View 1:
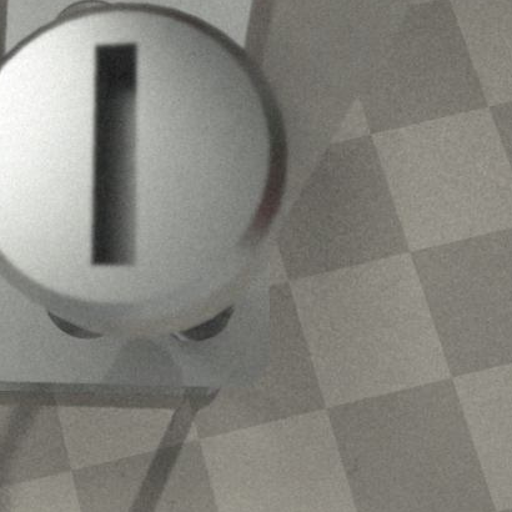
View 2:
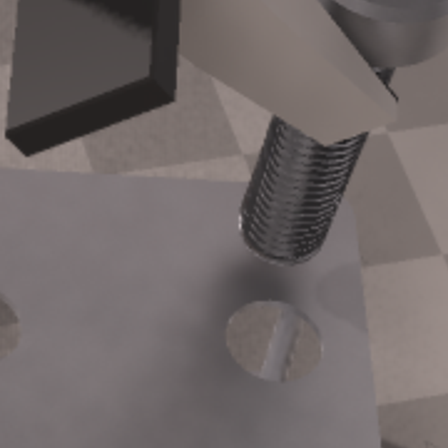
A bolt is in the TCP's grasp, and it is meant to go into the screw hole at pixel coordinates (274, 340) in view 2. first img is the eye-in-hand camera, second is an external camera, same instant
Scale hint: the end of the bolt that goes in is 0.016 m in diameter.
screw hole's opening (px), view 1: (87, 293)
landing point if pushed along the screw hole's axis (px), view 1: (188, 303)
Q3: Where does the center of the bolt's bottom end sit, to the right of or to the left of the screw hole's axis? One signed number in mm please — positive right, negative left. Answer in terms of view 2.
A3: -4.4
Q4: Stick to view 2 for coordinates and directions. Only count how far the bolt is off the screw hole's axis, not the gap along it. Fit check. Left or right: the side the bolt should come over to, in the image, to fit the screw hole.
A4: Right
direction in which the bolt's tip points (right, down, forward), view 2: [-0.06, 0.53, 0.85]
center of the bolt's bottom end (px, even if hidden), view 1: (192, 298)
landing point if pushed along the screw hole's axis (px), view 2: (274, 251)
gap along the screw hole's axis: 7.3 mm
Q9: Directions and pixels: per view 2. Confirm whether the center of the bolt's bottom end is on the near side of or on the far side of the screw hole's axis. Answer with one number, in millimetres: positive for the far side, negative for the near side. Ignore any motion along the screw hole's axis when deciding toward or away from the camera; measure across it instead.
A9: 18.6
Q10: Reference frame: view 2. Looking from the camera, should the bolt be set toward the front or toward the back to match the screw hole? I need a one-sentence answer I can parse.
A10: It should be set toward the front.
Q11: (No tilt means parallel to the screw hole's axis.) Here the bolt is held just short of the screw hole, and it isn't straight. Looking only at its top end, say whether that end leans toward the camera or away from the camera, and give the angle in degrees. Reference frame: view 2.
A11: Toward the camera, 10°
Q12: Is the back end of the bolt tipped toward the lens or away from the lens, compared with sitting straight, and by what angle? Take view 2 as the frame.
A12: Toward the lens, 10°
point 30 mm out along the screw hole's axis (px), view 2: (305, 235)
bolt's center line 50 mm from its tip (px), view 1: (165, 248)
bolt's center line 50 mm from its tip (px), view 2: (334, 86)
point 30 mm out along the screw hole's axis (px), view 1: (88, 270)
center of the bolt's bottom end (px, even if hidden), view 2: (281, 226)
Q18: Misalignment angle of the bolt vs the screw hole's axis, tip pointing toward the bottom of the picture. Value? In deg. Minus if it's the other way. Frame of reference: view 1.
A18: 1
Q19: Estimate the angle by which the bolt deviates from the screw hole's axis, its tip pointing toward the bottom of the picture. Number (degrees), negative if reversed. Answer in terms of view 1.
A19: 1
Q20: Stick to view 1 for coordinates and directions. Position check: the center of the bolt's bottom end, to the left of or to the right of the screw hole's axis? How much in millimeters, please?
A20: right, 19.0 mm
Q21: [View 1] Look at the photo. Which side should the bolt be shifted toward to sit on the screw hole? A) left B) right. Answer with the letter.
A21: A
